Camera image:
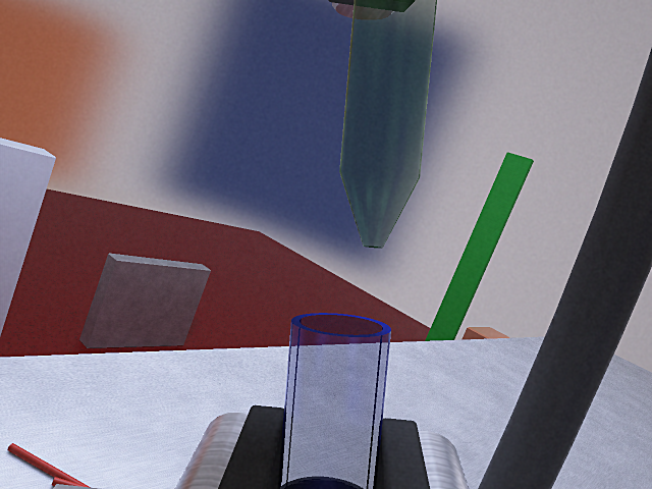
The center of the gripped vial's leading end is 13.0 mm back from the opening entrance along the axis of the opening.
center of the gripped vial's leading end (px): [372, 246]
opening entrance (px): [341, 324]
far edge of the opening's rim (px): [342, 315]
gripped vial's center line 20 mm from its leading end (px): [384, 123]
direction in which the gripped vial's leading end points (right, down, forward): [-0.08, 0.99, 0.08]
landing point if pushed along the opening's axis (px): [365, 324]
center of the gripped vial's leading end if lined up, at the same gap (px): [348, 245]
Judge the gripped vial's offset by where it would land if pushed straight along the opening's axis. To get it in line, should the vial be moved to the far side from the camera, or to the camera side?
To the camera side, 1 mm.
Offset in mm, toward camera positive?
-1 mm
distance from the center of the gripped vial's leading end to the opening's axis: 4 mm
